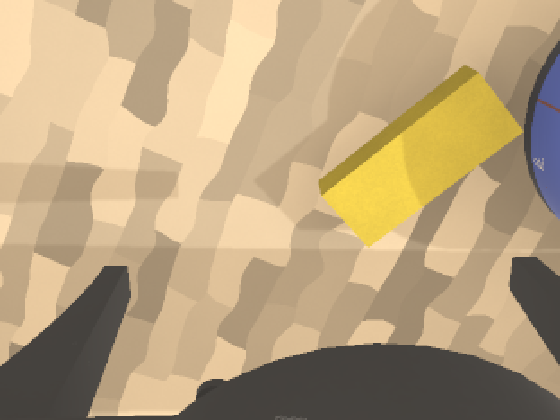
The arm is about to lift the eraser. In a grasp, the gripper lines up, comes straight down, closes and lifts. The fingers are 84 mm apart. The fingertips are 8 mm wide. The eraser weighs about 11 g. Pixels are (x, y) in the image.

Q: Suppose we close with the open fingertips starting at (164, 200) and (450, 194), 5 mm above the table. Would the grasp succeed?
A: No.
